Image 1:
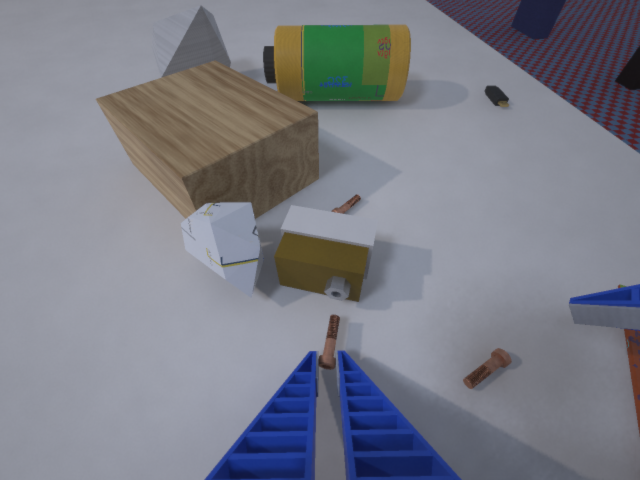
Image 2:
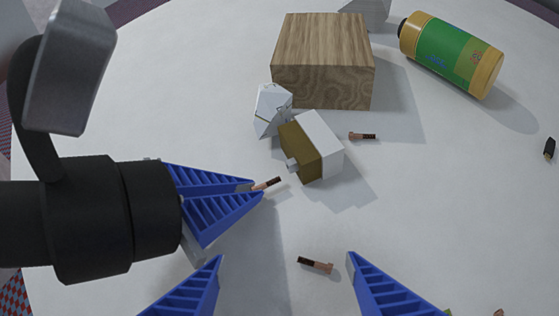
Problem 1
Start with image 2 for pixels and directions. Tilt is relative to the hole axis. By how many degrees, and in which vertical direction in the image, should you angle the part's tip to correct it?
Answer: 2.3° down

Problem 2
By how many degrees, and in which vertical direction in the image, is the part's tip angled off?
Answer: 2.3° up

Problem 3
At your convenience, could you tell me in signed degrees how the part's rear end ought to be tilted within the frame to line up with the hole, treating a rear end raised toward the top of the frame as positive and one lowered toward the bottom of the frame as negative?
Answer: +2.3°

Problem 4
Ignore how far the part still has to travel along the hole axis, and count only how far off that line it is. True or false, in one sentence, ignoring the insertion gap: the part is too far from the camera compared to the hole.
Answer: True, it is too far from the camera.

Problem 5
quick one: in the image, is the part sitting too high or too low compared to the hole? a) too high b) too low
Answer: b

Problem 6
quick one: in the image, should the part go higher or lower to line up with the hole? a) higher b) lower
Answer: a
